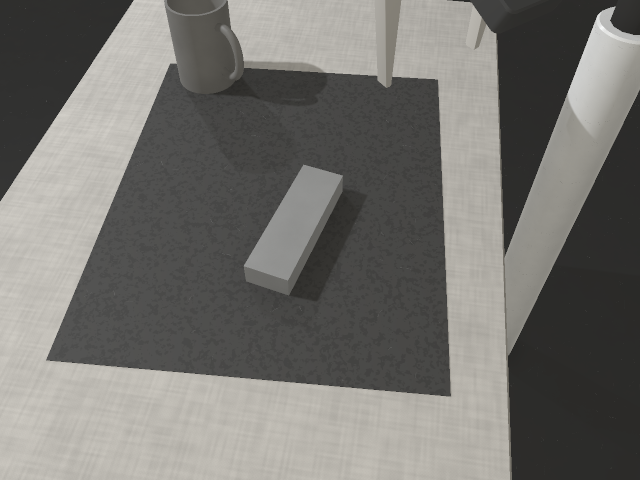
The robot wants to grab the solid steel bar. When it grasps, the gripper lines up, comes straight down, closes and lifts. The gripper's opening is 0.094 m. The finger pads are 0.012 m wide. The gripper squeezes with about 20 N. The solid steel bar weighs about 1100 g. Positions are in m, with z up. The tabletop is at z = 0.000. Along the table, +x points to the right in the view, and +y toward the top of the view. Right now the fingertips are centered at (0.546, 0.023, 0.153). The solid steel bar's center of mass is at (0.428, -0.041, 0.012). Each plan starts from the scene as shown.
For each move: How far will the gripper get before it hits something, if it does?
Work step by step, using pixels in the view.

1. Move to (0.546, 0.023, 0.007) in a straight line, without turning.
Path of the gripper's tip: (429, 64) to (410, 183)
Height above the table: 0.153 m to 0.007 m
Nothing is in the way.
Answer: All the way

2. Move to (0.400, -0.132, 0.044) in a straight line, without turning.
Path of the gripper's tip: (429, 64) to (259, 283)
Height above the table: 0.153 m to 0.044 m
Nothing is in the way.
Answer: All the way

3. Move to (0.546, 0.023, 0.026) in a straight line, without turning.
Path of the gripper's tip: (429, 64) to (412, 169)
Height above the table: 0.153 m to 0.026 m
Nothing is in the way.
Answer: All the way
